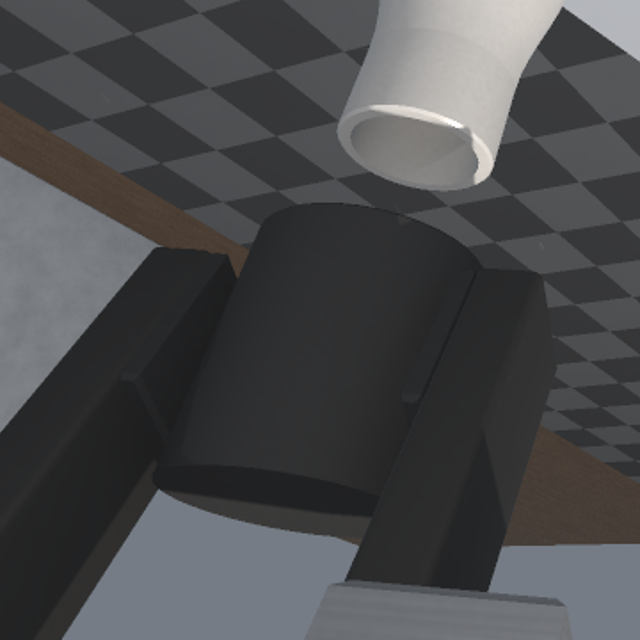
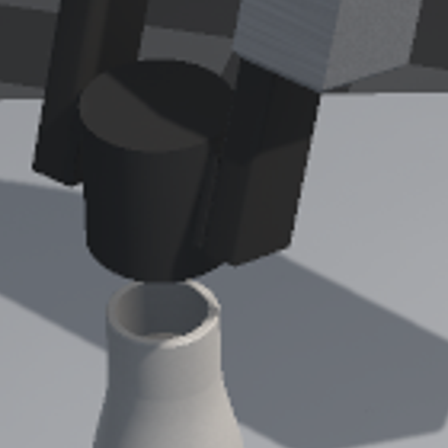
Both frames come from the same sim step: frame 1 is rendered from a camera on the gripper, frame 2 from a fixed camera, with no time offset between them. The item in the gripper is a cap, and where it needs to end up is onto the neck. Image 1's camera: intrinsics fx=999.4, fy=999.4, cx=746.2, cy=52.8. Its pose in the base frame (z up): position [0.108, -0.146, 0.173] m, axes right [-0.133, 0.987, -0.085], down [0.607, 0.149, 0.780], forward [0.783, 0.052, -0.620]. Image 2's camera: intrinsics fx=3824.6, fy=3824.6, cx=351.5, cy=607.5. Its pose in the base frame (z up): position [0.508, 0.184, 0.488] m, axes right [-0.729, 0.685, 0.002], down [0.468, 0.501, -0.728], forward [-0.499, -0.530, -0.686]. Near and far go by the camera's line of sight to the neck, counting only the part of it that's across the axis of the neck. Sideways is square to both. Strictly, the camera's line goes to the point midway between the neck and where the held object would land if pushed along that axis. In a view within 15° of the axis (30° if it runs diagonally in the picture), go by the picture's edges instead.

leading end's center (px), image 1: [375, 257]
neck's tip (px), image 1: [415, 152]
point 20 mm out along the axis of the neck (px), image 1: [358, 315]
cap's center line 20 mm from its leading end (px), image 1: [308, 450]
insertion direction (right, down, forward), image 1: [0.09, -0.78, 0.62]
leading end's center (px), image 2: [162, 237]
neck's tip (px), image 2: [162, 309]
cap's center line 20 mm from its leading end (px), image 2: [158, 131]
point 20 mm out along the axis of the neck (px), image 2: [157, 207]
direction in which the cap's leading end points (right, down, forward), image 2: [0.00, 0.73, 0.69]
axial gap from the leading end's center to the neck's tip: 14 mm
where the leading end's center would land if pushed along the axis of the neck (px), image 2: [165, 307]
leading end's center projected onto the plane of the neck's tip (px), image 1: [413, 148]
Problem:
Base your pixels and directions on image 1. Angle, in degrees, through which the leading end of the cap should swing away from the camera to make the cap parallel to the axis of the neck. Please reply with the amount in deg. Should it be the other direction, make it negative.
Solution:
0
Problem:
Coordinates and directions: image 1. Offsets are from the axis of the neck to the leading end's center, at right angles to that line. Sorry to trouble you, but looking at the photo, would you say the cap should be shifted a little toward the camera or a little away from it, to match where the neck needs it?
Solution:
away
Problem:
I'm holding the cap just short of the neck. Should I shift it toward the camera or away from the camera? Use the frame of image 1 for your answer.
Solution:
I should shift it away from the camera.
